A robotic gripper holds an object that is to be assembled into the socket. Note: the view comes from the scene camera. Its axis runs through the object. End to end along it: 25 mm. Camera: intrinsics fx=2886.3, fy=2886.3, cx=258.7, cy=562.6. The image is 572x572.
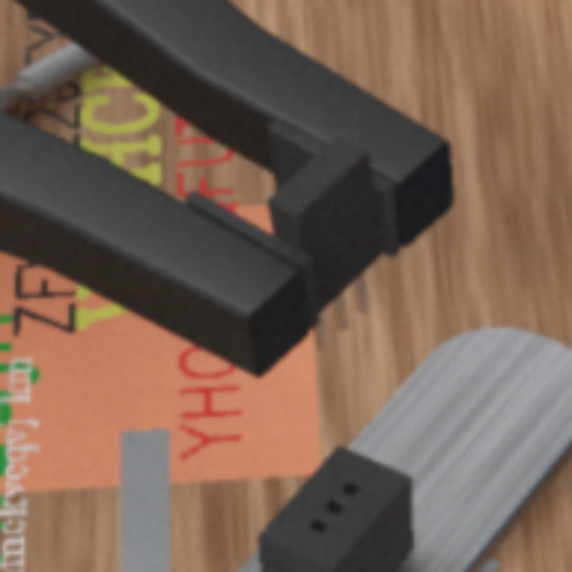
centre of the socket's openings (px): x=335, y=505
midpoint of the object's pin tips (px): x=342, y=328
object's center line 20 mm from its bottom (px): x=322, y=206
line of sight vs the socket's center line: 43.5 deg
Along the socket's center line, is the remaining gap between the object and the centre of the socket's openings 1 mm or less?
no
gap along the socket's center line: 25.2 mm
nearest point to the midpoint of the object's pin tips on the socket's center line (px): x=327, y=352
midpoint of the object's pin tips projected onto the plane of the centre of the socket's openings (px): x=350, y=482
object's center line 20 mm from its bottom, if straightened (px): x=336, y=193
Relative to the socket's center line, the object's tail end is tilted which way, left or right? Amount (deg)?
left, 4.4 deg
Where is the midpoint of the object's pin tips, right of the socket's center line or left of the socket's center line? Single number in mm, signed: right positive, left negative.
+1.9
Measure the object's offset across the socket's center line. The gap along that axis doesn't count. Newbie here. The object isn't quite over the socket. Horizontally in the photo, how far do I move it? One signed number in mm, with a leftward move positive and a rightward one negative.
+1.9 mm
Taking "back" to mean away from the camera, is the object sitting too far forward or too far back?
too far back
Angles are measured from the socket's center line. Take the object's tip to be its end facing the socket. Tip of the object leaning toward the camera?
No
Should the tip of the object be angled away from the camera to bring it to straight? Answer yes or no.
no
